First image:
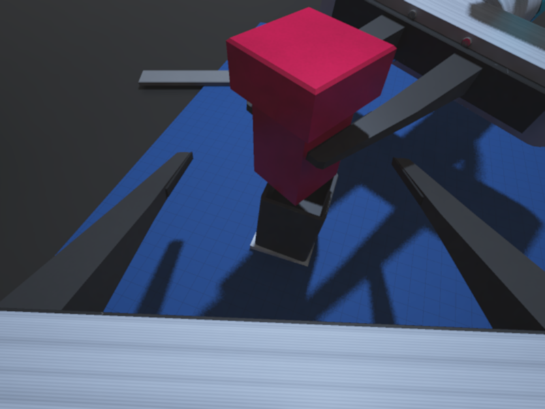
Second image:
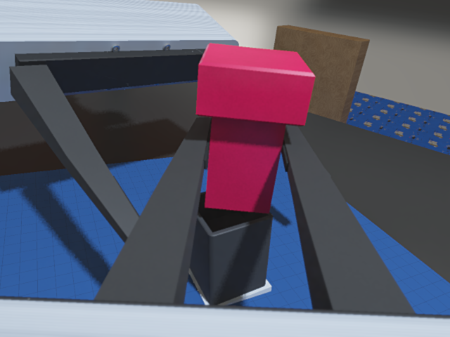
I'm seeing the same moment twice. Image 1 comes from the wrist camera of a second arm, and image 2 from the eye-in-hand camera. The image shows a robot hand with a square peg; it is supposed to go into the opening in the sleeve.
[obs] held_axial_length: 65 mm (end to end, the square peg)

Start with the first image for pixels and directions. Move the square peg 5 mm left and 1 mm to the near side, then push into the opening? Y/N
No. That move goes the wrong way. Swing the square peg's tail end 5° right, pivoting on its tip. Turn it 28° counterclockwise, as seen from its tail end. Shift the square peg 5 mm right and 1 mm to the near side. Then guide it straight in.
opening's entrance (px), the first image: (301, 185)
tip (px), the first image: (295, 172)
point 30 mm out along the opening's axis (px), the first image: (313, 143)
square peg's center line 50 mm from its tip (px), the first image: (306, 82)
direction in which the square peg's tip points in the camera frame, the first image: [-0.03, 0.60, 0.80]
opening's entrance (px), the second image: (227, 206)
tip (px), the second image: (237, 193)
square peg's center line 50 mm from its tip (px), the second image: (250, 93)
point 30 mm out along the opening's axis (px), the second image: (228, 153)
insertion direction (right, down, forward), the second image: [-0.01, 0.85, 0.52]
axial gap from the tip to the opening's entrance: 7 mm
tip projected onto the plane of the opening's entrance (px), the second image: (236, 204)
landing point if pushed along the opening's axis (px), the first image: (292, 181)
